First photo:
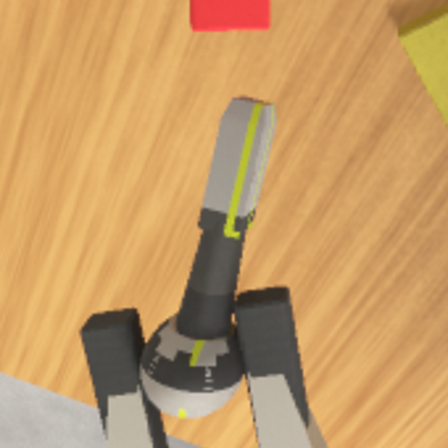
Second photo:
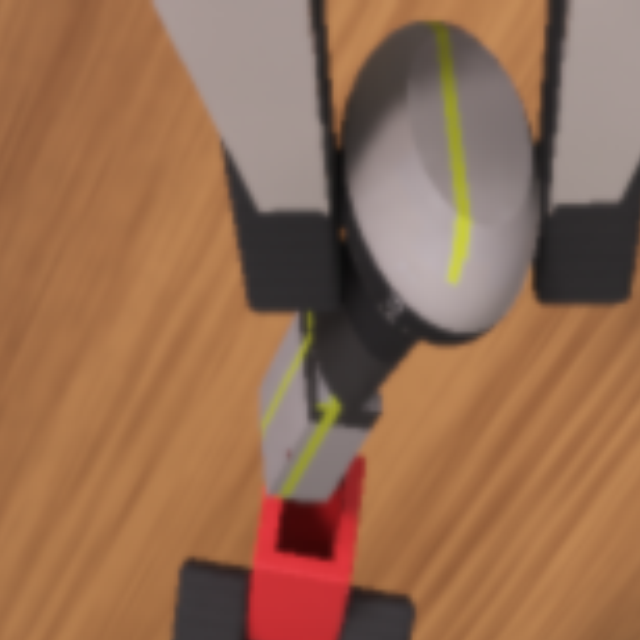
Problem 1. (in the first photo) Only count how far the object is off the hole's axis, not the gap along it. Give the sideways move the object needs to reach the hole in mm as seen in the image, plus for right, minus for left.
-4 mm
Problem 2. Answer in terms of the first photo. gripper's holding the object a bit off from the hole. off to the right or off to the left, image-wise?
to the right
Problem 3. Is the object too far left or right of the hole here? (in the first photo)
right
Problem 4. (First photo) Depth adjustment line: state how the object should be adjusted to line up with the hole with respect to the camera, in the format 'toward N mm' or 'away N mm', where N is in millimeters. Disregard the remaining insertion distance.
away 1 mm
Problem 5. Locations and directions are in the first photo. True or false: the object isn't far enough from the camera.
True
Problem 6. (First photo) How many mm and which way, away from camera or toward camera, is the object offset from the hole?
1 mm toward the camera.
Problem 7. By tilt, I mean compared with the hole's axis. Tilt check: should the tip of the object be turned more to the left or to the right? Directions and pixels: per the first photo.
left
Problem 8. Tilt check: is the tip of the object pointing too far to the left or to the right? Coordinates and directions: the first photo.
right
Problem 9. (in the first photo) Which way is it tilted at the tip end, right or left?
right
